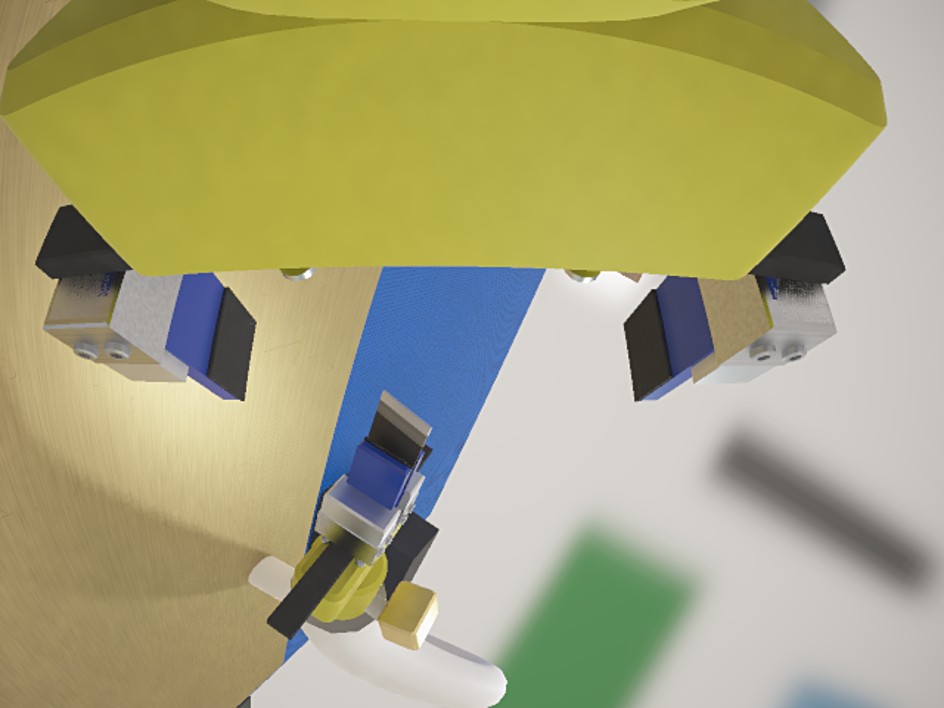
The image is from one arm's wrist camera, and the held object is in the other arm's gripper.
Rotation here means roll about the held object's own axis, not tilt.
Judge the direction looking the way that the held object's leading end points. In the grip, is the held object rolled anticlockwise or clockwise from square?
Anticlockwise

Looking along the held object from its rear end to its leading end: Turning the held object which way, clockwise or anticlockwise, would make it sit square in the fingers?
Clockwise
